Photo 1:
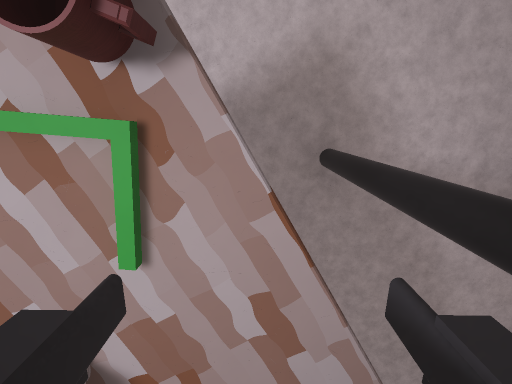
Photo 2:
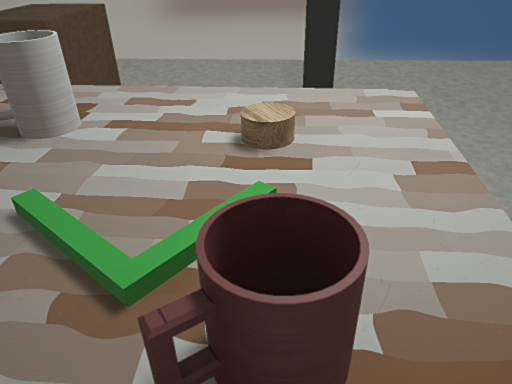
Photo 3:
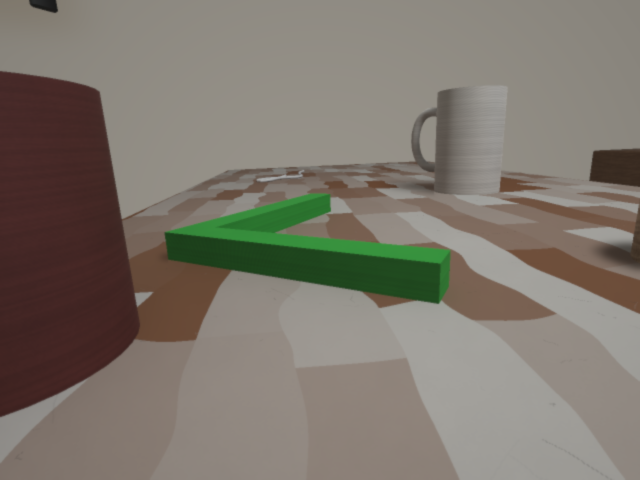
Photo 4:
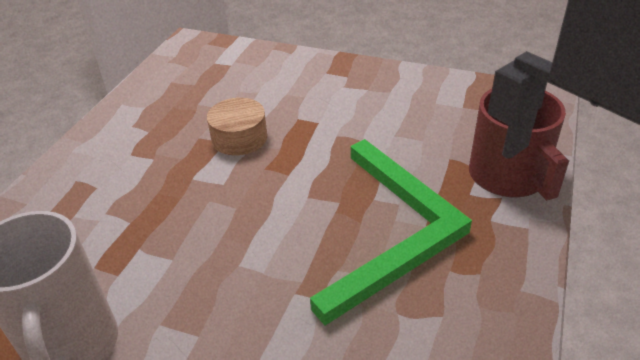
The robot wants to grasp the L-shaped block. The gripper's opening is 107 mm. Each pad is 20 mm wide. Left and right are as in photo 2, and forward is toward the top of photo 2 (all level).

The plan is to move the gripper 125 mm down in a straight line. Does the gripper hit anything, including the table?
No.
